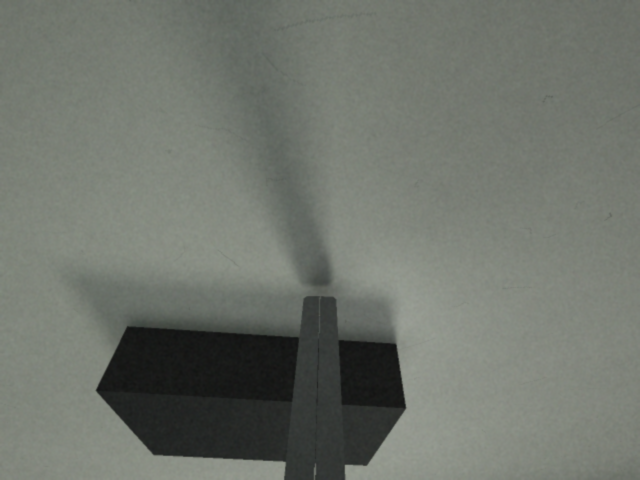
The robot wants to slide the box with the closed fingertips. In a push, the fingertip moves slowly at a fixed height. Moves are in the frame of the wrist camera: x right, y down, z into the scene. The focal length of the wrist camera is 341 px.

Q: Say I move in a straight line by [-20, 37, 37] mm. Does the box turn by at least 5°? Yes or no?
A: No

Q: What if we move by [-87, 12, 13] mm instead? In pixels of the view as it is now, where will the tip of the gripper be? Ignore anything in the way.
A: [111, 325]
